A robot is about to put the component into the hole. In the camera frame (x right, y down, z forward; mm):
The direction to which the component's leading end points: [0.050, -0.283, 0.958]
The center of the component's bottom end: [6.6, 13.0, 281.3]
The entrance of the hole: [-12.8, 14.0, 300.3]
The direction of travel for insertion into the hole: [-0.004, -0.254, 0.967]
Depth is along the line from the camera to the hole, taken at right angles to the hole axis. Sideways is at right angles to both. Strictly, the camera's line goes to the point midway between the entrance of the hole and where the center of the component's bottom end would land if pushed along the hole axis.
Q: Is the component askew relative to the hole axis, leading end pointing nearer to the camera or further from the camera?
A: Nearer
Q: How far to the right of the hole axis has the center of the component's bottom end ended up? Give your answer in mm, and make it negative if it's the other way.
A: 19
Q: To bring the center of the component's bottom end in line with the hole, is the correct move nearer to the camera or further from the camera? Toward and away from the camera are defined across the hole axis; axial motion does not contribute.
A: Further
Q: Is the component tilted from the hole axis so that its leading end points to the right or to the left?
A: Right
